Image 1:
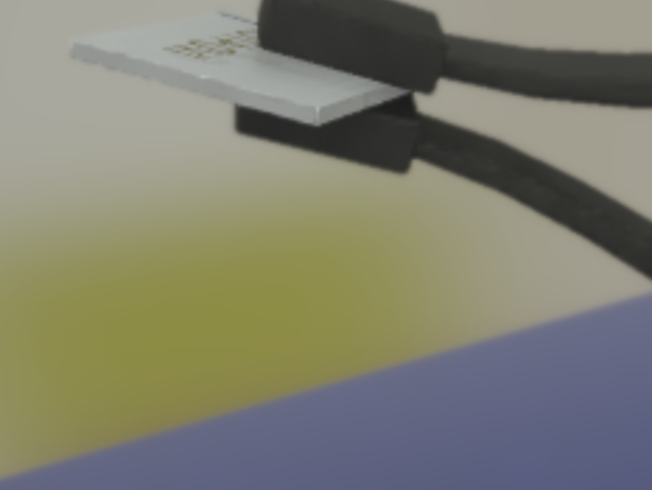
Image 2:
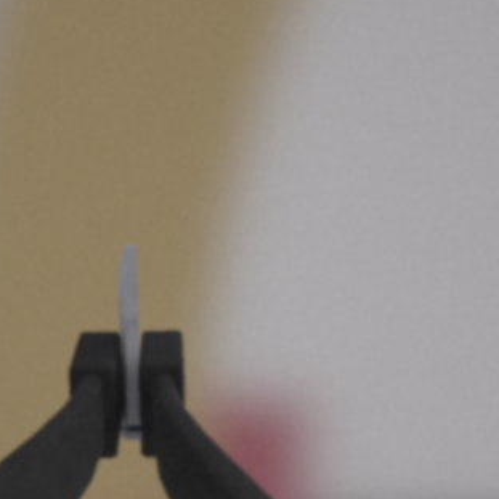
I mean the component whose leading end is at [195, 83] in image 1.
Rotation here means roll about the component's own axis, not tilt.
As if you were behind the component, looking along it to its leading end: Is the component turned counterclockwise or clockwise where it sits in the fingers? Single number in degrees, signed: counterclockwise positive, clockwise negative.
-6.2
